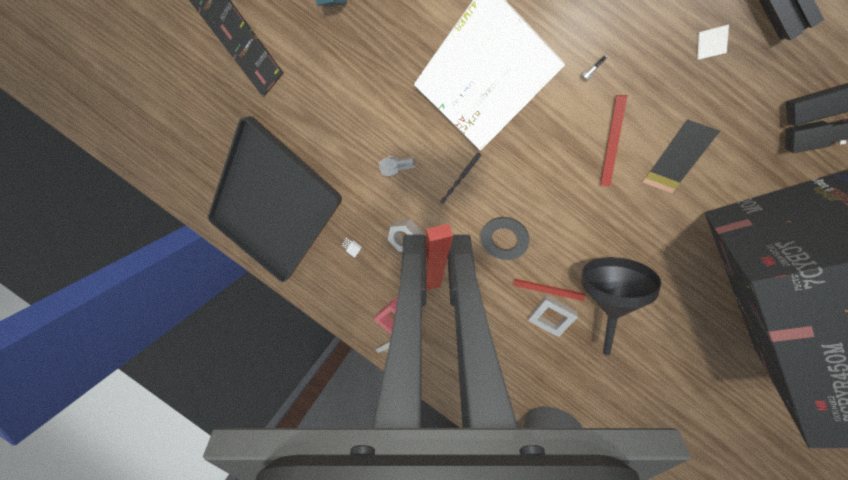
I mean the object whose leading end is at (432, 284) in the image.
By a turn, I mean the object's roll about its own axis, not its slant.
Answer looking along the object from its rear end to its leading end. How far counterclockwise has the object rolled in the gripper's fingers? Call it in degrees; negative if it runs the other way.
14
